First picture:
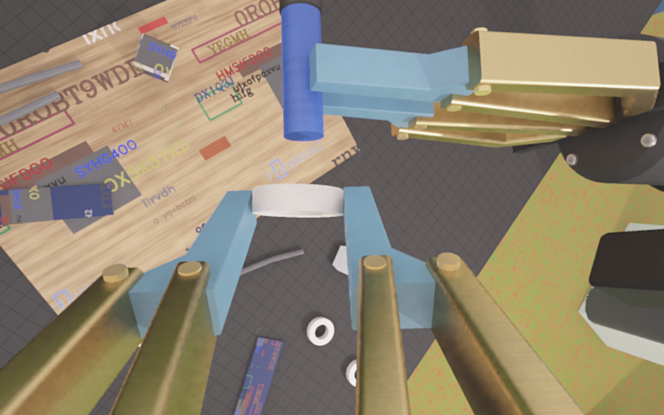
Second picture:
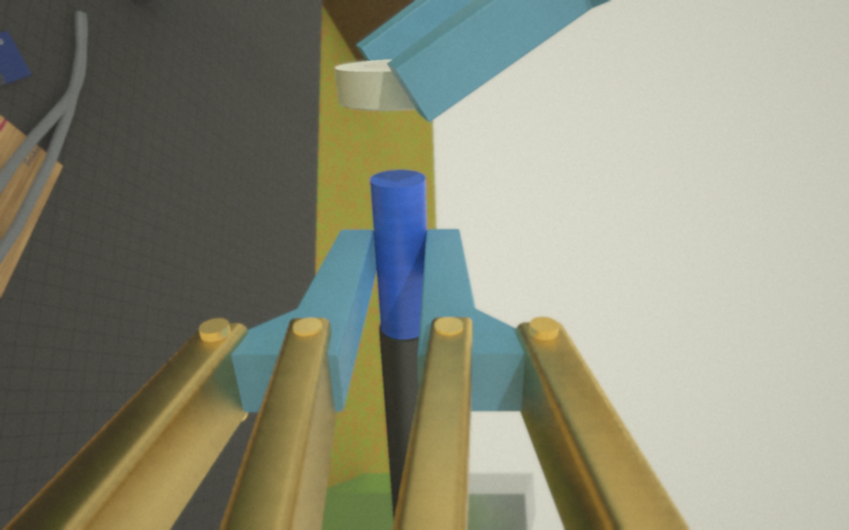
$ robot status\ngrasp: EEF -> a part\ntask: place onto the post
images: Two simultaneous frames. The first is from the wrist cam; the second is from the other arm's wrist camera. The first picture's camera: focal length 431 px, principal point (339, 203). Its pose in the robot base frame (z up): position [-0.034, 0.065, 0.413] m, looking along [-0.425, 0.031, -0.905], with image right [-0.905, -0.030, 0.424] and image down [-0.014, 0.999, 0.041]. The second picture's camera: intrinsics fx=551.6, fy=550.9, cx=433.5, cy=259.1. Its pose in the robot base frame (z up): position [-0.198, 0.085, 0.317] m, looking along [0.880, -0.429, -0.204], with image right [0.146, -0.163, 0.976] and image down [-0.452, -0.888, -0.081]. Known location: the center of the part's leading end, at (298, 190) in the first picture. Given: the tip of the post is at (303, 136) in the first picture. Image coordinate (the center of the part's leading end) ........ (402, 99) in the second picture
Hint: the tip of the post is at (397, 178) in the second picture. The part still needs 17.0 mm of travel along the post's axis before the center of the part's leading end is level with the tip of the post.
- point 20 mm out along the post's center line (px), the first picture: (305, 200)
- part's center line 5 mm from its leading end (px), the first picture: (298, 206)
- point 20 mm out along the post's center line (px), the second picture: (393, 87)
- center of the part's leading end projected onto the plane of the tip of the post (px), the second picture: (405, 174)
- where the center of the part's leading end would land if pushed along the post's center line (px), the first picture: (297, 134)

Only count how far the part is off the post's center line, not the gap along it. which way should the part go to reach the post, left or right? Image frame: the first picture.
right

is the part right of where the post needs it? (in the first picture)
no

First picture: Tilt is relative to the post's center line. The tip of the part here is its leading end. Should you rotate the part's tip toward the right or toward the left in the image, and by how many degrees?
Toward the left, 2°

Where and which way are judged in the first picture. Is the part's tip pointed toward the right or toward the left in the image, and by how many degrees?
Toward the right, 2°

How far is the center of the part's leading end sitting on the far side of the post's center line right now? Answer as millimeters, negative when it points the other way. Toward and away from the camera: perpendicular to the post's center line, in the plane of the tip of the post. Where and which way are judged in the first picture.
-2.1

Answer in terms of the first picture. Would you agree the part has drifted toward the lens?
Yes
